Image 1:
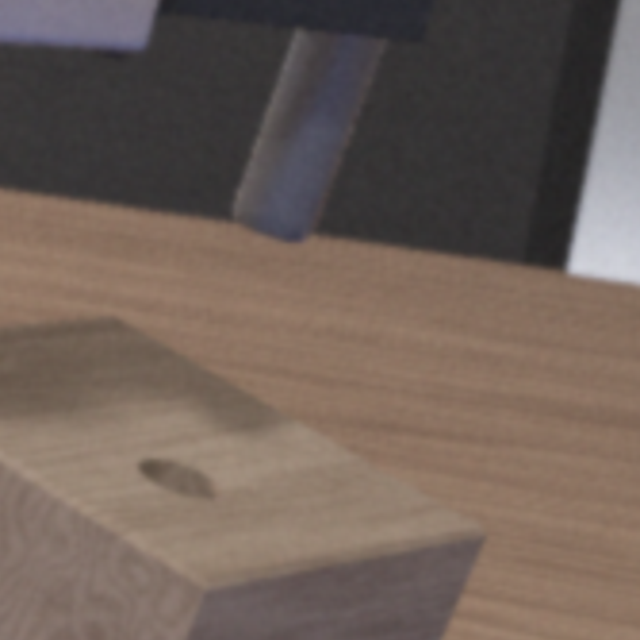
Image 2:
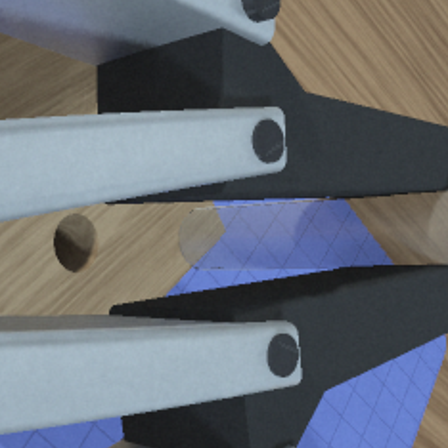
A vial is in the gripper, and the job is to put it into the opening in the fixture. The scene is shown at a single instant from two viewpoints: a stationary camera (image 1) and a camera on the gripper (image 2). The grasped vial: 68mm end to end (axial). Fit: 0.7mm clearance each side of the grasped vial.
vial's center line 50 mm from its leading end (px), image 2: [432, 228]
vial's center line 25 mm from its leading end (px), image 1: [334, 54]
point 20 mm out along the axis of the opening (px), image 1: [226, 353]
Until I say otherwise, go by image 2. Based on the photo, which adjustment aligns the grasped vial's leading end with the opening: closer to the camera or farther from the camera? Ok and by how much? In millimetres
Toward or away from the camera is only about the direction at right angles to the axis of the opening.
farther, 0.5 mm
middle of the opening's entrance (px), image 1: [180, 479]
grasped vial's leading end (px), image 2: [197, 239]
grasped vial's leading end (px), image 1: [270, 228]
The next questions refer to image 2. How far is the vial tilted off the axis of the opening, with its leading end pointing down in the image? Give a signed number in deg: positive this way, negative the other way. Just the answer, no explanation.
0
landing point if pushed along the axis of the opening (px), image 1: [177, 479]
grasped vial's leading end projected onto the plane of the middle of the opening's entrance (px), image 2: [74, 244]
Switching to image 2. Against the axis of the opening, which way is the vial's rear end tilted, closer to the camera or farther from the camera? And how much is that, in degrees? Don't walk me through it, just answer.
0°
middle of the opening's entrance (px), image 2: [76, 243]
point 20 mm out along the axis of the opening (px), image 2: [134, 240]
